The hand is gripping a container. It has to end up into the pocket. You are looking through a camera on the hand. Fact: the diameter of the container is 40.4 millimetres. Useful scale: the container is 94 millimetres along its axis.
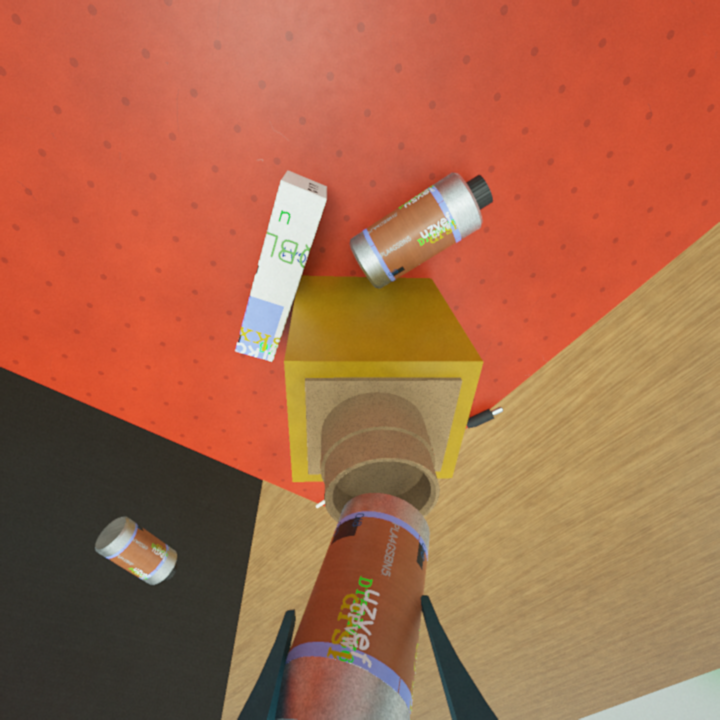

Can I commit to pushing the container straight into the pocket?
Not yet. Swing the container's rear end 17° to the right and 10° away from the viewer, pivoting on its leading end. Then slide it straight in.
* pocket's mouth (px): (382, 499)
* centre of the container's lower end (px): (385, 523)
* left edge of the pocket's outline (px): (333, 505)
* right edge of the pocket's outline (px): (432, 492)
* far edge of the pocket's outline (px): (386, 528)
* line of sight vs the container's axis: 50°
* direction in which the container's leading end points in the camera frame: [0.25, -0.42, 0.87]
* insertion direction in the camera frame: [-0.07, -0.54, 0.84]
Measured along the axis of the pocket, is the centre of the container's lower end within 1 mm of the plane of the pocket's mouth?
no
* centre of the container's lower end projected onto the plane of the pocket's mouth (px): (381, 499)
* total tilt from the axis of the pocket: 20°
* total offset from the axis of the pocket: 0.4 mm
